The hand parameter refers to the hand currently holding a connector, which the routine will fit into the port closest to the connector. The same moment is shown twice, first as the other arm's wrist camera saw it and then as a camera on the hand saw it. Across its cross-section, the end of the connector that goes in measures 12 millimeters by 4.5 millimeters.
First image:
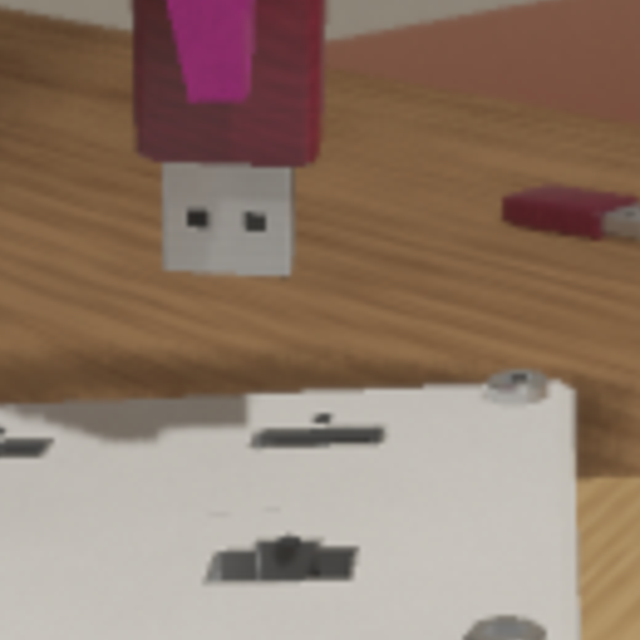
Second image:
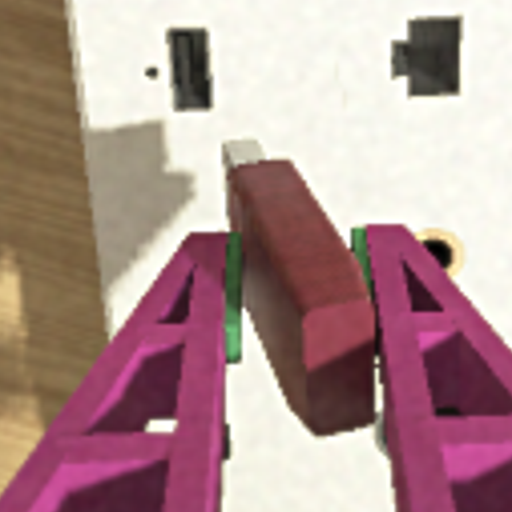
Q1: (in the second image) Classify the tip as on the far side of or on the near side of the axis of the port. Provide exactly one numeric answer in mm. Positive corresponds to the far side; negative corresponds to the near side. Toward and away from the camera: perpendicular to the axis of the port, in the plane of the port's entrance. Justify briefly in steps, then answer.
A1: The second image: tip at [241, 182], port at [190, 69]
The first image: tip at [228, 263], port at [318, 437]
Let g be the gap along the axis, d the offset away from the second image's camera, and s the offset to the right in the second image
s ≈ 7.3 mm
In the second image it looks 13.7 mm out along the axis: 0.44 g + 0.89 d - 0.04 s = 13.7
In the first image it looks 16.9 mm out along the axis: 0.95 g + 0.07 d - 0.31 s = 16.9
Solving: g = 19.7 mm, d = 6.0 mm
=> 6.0
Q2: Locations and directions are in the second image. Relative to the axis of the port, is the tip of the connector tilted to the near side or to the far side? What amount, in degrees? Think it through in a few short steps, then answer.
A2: Tip at [241, 182]
30 mm back along its center line: [304, 299]
If it were straight, that would be at [241, 335]
The difference has a component of 30.9 px to the near side
At about 7.8 px/mm, that's 30.9 / 7.8 = 4.0 mm
Its tail end leans asin(4.0 / 30) = 8° that way, so its tip points to the far side
=> far side, 8 deg
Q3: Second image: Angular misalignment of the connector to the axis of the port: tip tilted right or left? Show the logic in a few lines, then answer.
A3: Tip at [241, 182]
30 mm back along its center line: [304, 299]
If it were straight, that would be at [241, 335]
The difference has a component of 60.6 px right
At about 9.69 px/mm, that's 60.6 / 9.69 = 6.3 mm
Its tail end leans asin(6.3 / 30) = 12° that way, so its tip points left
=> left
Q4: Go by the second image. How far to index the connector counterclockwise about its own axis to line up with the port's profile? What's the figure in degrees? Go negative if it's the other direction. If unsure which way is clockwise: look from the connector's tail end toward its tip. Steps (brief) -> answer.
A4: Across its tip, its midline runs from [223, 184] to [258, 179]
Matched to the port, that would run from [223, 184] to [258, 179]
So it's rolled about 0°
=> 0
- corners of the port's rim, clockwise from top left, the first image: [259, 431], [382, 427], [378, 442], [254, 447]
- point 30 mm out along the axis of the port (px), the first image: [297, 138]
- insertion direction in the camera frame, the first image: [0.09, 0.93, 0.35]
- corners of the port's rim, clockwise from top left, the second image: [169, 30], [204, 28], [210, 107], [176, 109]
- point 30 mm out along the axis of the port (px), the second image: [180, 183]
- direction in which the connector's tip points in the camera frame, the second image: [-0.27, -0.29, 0.92]
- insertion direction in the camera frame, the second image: [-0.05, -0.42, 0.91]
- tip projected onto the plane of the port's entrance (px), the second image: [241, 108]
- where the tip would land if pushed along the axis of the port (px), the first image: [245, 462]
